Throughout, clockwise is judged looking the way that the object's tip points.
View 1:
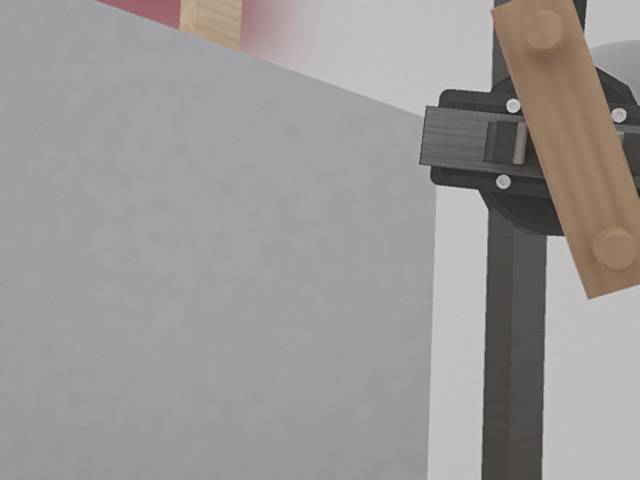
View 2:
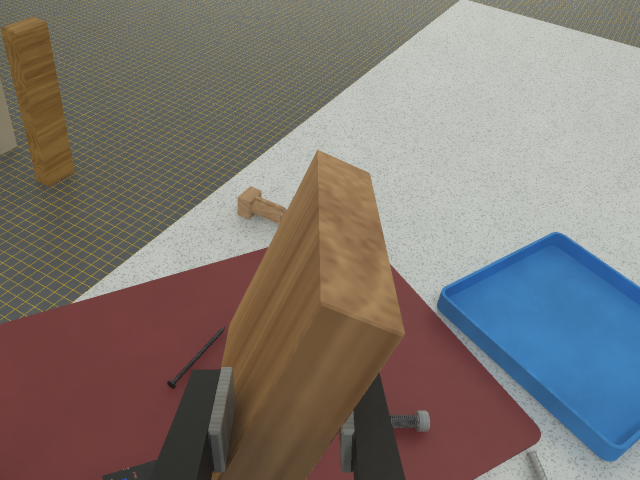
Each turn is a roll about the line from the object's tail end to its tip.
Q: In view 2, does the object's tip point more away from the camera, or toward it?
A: away
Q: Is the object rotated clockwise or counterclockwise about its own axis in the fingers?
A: clockwise
